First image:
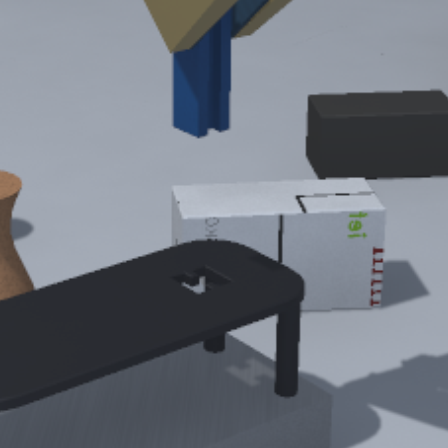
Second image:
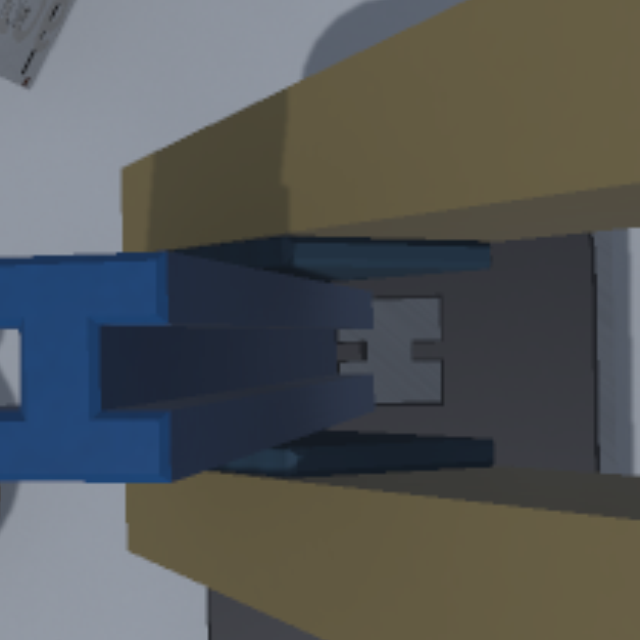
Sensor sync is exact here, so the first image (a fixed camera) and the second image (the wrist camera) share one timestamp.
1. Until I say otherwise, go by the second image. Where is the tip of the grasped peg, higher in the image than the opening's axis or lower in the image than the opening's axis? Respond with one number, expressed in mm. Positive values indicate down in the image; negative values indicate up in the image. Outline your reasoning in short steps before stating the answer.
Tip at (314, 352), opening at (387, 351)
Gap along the axis ≈ 34.2 mm
Pushed straight in, it lands at (378, 350)
Its miss has a component of 0.1 px up in the image
Scale that way ≈ 10.95 px/mm
Offset = 0.1 / 10.95 = 0.0 mm
Answer: 0.0

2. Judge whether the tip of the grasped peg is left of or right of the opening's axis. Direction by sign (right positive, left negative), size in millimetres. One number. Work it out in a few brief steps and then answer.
Tip at (314, 352), opening at (387, 351)
Gap along the axis ≈ 34.2 mm
Pushed straight in, it lands at (378, 350)
Its miss has a component of 9.0 px left
Scale that way ≈ 11.03 px/mm
Offset = 9.0 / 11.03 = 0.8 mm
Answer: -0.8

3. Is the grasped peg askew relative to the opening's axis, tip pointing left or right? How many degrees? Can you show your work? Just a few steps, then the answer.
Tip at (314, 352)
50 mm back along its center line: (113, 365)
If it were straight, that would be at (109, 356)
The difference has a component of 3.7 px right
At about 23.19 px/mm, that's 3.7 / 23.19 = 0.2 mm
Its back end leans asin(0.2 / 50) = 0° that way
Answer: 0°
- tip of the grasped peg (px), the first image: (201, 128)
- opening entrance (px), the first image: (201, 278)
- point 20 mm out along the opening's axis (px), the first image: (202, 193)
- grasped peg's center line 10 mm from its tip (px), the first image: (201, 83)
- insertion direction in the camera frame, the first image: [0.03, 0.93, 0.36]
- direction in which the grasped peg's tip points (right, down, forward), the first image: [0.03, 0.93, 0.36]
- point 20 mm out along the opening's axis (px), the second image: (355, 351)
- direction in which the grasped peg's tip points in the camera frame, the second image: [0.32, -0.01, 0.95]
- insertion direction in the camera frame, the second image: [0.32, 0.00, 0.95]
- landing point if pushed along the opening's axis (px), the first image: (199, 277)
